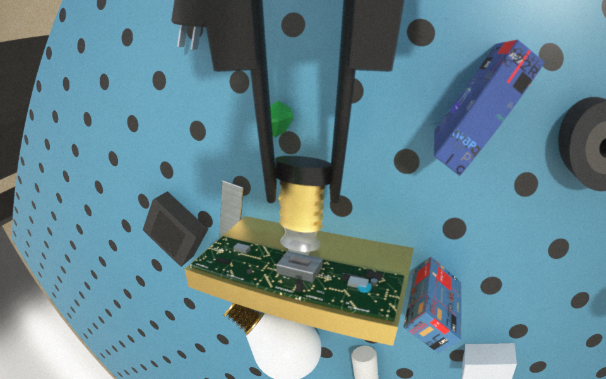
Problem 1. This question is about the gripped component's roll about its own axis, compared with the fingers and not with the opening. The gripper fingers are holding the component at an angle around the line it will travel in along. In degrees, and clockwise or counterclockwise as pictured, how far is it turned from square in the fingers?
20.4 degrees, clockwise
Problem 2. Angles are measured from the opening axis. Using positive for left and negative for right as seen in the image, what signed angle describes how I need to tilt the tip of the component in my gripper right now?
-1.8°
